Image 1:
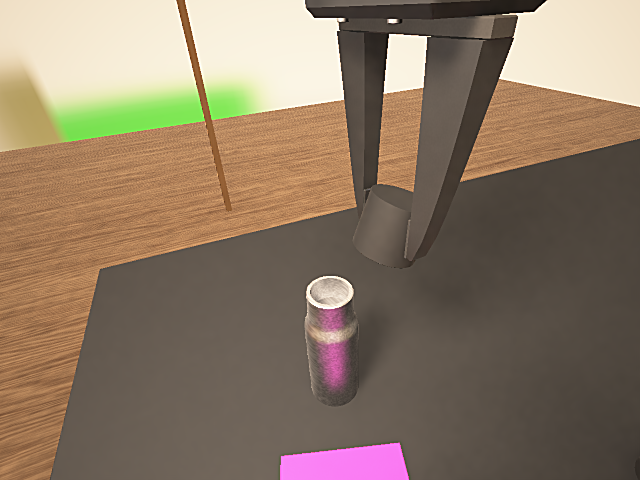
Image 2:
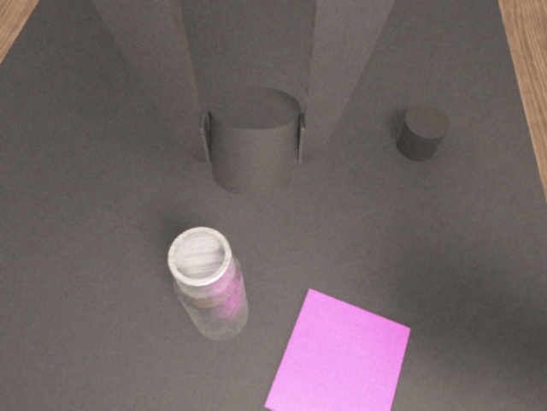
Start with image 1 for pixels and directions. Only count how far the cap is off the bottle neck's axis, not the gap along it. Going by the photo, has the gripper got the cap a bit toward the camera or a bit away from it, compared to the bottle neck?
A bit toward the camera, 13 mm.
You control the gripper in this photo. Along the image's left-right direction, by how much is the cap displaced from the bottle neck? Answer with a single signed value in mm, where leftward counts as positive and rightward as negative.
-32 mm
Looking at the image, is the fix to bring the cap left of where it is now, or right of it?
The fix is to bring it left.
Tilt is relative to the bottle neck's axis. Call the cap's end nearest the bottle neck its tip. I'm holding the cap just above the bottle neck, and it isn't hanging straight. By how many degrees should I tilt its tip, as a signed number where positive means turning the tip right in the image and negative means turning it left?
18°
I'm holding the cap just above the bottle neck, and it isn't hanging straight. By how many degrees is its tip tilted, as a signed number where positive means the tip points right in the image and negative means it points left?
-18°
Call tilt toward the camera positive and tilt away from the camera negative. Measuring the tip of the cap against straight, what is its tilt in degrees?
+8°
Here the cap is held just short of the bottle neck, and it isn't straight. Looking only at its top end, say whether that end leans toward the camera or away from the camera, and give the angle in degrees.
Away from the camera, 8°
